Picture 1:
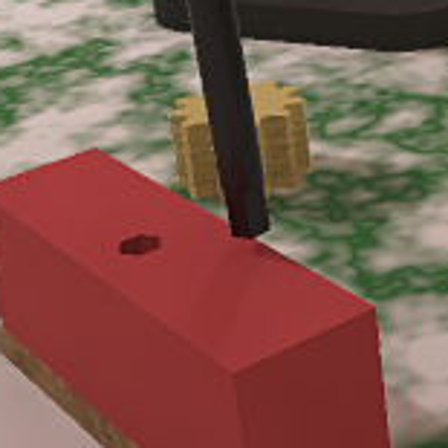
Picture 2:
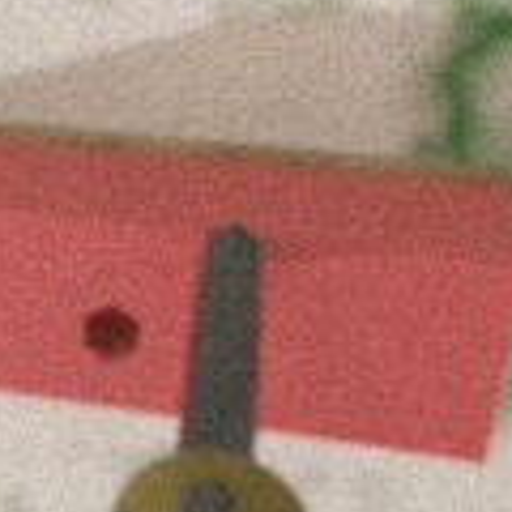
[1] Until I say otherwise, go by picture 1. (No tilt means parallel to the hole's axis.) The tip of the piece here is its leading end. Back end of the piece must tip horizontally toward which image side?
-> Right

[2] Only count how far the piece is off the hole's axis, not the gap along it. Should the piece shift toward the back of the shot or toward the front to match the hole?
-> Toward the back

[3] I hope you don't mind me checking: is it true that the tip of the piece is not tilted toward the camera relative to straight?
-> Yes

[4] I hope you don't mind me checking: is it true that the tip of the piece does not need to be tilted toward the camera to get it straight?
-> No

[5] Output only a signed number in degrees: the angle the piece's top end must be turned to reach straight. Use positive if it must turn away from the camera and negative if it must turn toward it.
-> 5

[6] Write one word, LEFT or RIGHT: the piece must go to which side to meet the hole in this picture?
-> LEFT

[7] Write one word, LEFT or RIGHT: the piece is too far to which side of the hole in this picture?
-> RIGHT
